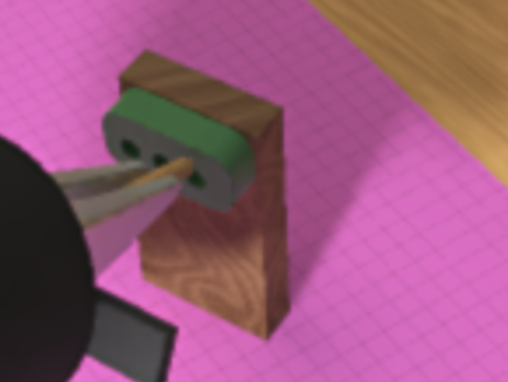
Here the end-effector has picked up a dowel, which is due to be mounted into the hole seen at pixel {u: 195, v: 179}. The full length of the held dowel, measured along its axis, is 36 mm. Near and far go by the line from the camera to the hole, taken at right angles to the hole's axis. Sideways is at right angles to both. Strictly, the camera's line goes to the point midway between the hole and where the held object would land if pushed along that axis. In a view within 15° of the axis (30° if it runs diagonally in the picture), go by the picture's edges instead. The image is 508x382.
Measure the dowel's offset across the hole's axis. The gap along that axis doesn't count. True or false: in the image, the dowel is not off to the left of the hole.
False
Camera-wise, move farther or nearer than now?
Farther
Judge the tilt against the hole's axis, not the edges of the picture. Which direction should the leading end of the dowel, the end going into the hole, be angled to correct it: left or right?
left
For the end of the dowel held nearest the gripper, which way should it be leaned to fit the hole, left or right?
right
